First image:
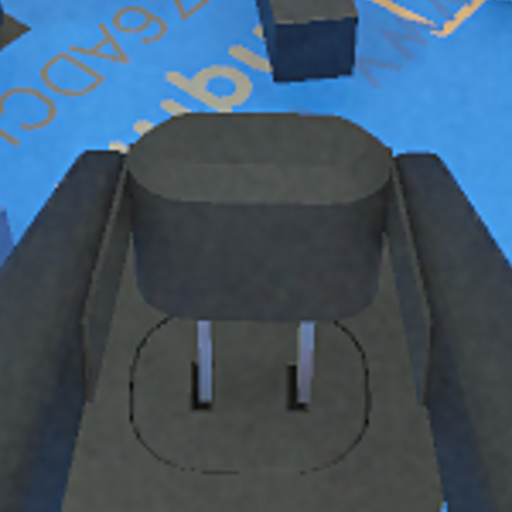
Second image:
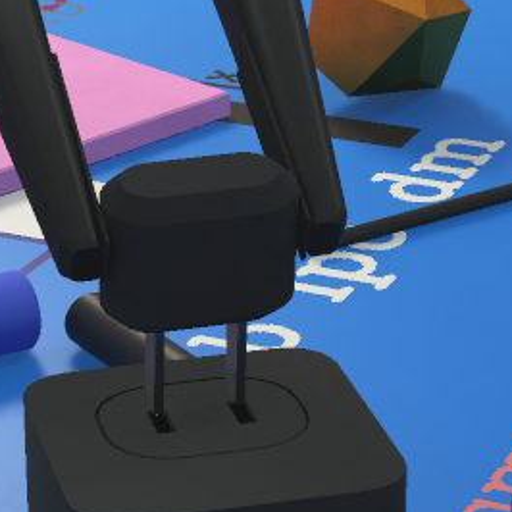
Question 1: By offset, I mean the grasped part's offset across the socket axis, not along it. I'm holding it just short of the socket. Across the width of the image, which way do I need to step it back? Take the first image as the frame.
To the left.

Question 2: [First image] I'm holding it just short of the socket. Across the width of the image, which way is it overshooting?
To the right.

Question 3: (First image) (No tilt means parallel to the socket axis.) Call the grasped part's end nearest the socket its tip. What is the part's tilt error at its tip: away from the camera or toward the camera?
The tip is off by 10.5° toward the camera.

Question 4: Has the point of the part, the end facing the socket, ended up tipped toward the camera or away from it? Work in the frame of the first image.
Toward the camera

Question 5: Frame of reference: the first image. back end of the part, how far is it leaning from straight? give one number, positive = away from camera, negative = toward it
+10.5°

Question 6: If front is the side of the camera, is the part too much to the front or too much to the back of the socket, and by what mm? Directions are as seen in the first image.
Too much to the front, 1.5 mm.

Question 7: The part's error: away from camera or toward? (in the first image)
Toward the camera.
